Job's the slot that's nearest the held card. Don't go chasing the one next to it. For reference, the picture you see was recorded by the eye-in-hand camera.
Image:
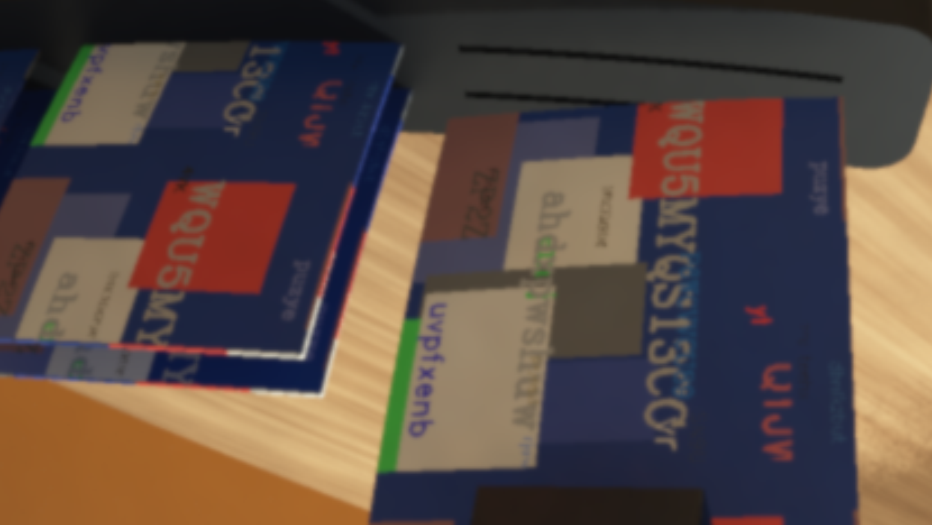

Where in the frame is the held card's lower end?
[641, 105]

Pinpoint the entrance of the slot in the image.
[648, 60]

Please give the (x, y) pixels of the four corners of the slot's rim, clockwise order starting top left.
[464, 45], [836, 75], [835, 82], [465, 52]

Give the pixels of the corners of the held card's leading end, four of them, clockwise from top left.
[458, 116], [832, 96], [832, 100], [459, 121]

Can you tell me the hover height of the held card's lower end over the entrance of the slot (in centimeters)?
0.9

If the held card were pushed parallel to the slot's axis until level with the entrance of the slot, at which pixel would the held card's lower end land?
[649, 60]

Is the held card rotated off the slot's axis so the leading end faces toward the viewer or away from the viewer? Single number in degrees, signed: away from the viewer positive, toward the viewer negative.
+1

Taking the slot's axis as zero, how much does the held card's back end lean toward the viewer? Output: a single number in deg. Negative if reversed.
+1

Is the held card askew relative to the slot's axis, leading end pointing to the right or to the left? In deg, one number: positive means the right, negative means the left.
-2

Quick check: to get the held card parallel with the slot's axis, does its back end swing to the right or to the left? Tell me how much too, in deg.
2 degrees left

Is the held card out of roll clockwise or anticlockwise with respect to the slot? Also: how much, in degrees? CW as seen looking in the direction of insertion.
9 degrees anticlockwise
